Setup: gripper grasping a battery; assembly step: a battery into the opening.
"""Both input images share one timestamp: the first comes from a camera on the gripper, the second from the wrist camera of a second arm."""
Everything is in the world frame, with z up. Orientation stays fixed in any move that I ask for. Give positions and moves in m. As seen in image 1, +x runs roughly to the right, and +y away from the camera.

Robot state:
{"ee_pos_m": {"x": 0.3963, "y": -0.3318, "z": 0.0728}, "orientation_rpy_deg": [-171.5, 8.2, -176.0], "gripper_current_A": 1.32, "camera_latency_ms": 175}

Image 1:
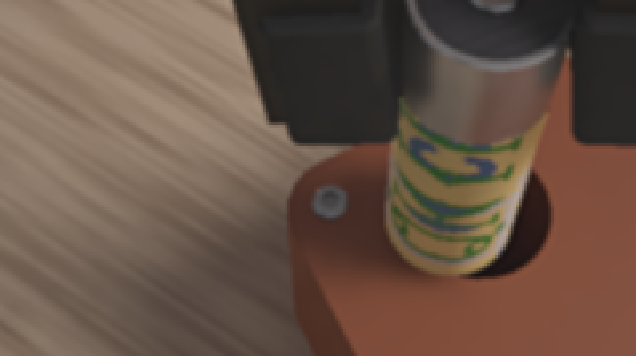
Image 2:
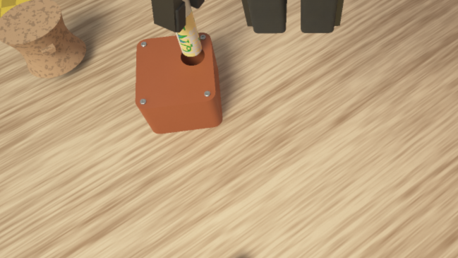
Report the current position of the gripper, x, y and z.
{"x": 0.3963, "y": -0.3318, "z": 0.0728}

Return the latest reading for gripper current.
1.32 A

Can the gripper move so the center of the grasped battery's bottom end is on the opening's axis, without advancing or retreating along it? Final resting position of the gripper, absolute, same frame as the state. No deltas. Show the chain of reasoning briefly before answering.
Now at {"x": 0.3963, "y": -0.3318, "z": 0.0728}
Move by {"x": 0.0037, "y": 0.0023, "z": 0.0000}
x: 0.3963 + 0.0037 = 0.4000
y: -0.3318 + 0.0023 = -0.3295
z: 0.0728 + 0.0000 = 0.0728
Answer: {"x": 0.4000, "y": -0.3295, "z": 0.0728}
